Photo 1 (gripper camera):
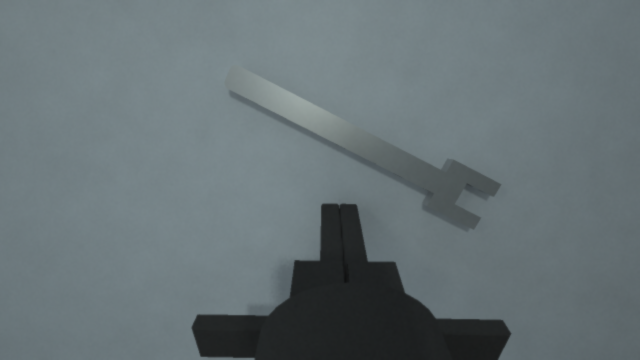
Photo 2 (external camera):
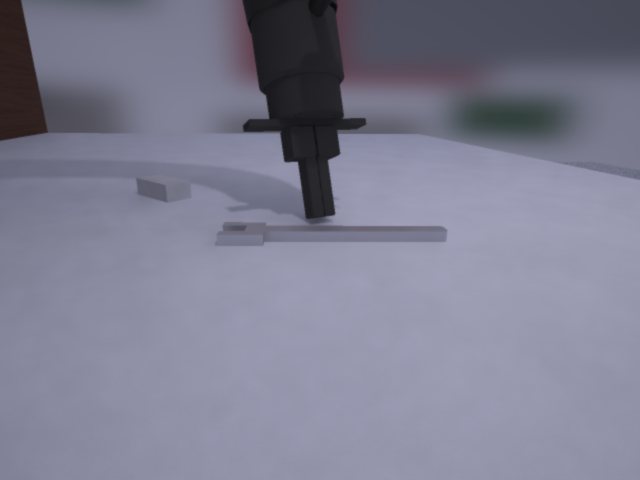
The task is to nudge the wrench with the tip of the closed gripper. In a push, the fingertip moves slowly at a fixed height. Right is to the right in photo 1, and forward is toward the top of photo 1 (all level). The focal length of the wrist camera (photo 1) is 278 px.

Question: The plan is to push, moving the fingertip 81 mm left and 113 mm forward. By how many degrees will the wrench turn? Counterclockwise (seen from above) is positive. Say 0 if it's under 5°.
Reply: -11
